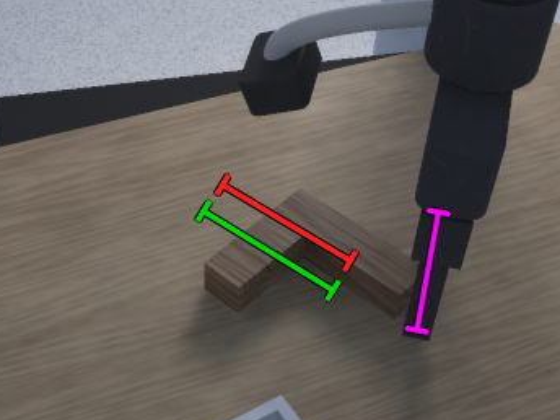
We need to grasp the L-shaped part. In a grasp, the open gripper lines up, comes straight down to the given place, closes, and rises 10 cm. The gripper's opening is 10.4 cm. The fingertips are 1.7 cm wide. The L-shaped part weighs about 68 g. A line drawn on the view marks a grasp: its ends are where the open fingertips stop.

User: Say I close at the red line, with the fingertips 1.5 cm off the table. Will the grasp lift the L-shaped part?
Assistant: No.
